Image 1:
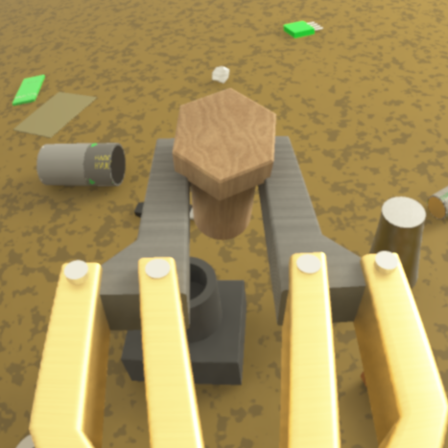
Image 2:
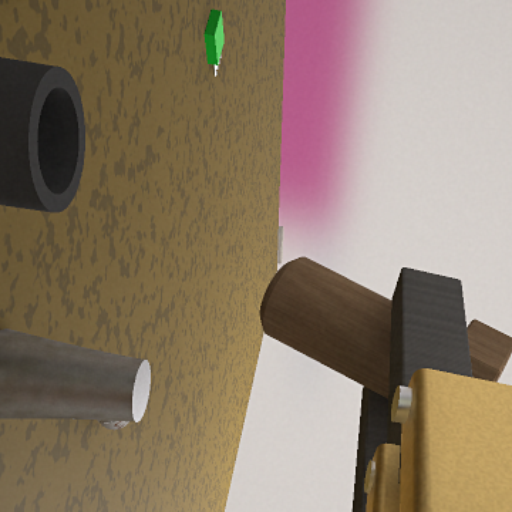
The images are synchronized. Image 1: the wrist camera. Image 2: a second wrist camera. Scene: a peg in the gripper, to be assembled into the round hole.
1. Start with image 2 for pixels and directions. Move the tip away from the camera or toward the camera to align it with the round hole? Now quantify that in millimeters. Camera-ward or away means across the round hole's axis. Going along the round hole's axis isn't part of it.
Toward, 1.0 mm

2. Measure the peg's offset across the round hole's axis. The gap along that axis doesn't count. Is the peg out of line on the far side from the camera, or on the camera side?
On the far side from the camera, 1.0 mm.

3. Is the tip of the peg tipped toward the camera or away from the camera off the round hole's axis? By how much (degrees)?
Away, 17 degrees

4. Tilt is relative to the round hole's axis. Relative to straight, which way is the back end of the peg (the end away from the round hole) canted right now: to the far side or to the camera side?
Camera side
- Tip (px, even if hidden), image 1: (221, 215)
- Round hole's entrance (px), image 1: (182, 282)
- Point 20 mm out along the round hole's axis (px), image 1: (173, 246)
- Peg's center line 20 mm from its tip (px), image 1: (223, 185)
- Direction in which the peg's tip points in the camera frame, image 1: [-0.03, 0.38, 0.92]
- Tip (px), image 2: (278, 291)
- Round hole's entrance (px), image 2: (59, 141)
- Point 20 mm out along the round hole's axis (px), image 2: (168, 158)
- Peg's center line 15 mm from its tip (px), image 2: (343, 325)
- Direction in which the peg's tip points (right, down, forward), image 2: [-0.88, -0.46, 0.14]
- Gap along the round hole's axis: 43.2 mm
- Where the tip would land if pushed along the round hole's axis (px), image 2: (54, 260)
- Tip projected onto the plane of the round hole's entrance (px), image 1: (233, 301)
